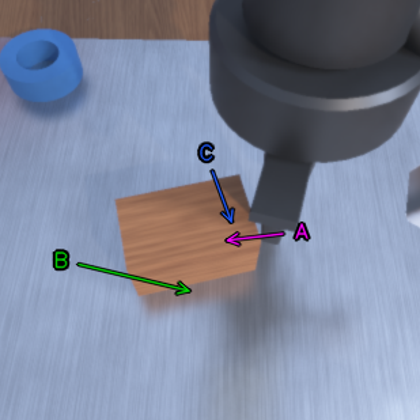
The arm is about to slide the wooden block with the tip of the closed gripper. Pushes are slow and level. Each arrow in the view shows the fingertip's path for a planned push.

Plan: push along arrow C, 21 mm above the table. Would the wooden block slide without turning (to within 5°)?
No.
